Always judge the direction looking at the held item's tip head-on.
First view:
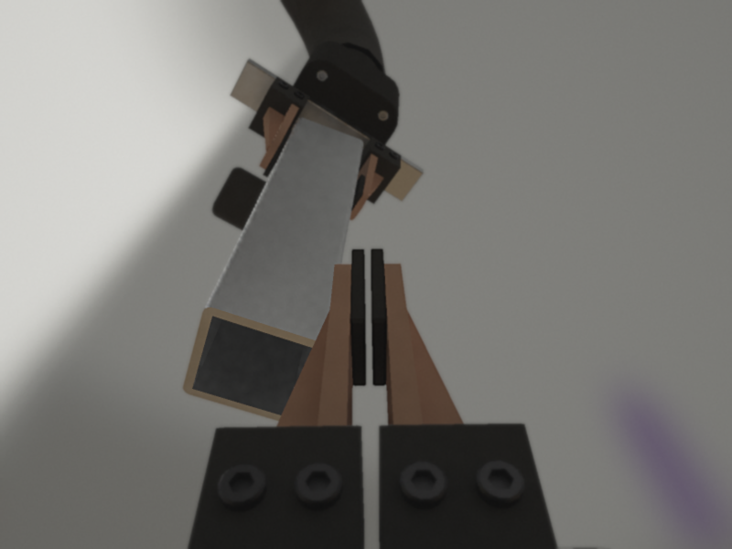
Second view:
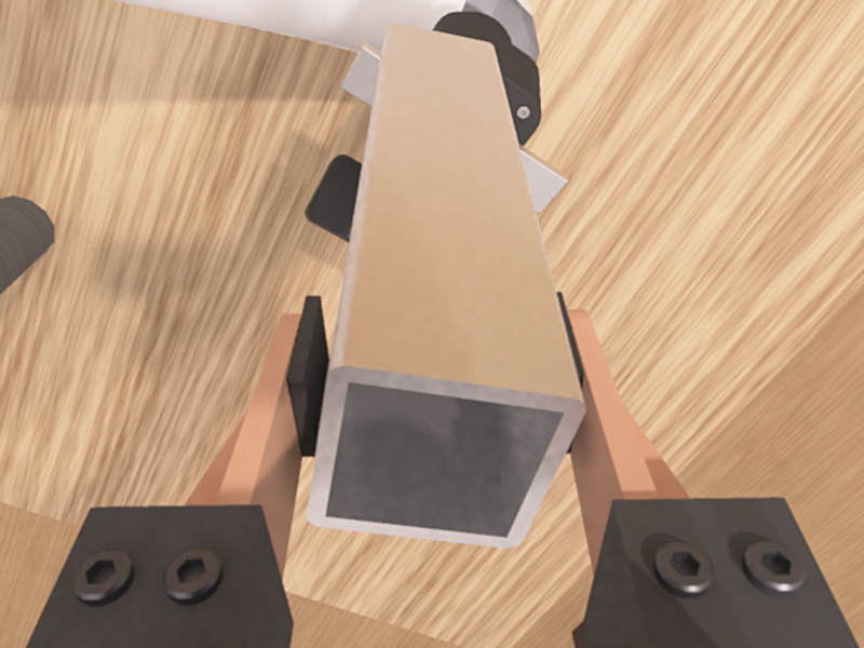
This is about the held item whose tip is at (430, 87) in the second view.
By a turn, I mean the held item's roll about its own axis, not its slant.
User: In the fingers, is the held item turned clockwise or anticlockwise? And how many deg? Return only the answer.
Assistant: 12.2 degrees anticlockwise
